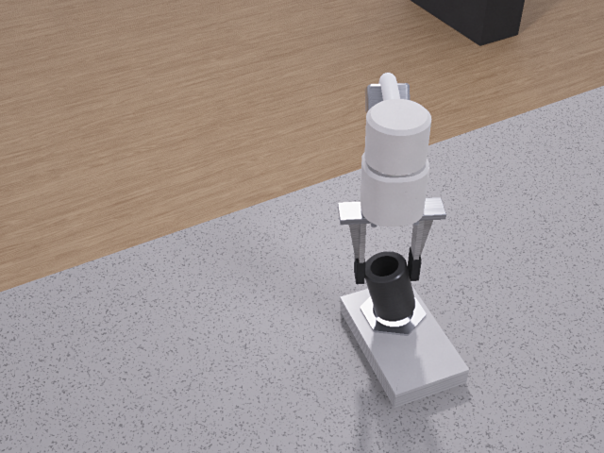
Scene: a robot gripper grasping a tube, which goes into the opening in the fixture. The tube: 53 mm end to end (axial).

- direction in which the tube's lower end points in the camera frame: [0.26, 0.73, 0.64]
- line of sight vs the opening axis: 42°
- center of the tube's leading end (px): (394,305)
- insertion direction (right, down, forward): [0.02, 0.74, 0.67]
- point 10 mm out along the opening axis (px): (393,303)
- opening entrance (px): (393,310)
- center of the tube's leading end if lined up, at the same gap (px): (394,299)
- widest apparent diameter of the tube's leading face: 42 px
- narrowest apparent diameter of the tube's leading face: 31 px
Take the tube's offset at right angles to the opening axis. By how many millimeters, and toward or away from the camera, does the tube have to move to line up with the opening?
7.8 mm away from the camera.
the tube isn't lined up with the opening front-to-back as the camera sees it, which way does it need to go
back, away from the camera
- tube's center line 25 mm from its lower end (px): (390,287)
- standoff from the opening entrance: 15.6 mm
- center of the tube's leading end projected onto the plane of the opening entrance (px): (393,316)
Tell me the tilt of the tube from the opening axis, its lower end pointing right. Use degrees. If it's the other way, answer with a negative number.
14
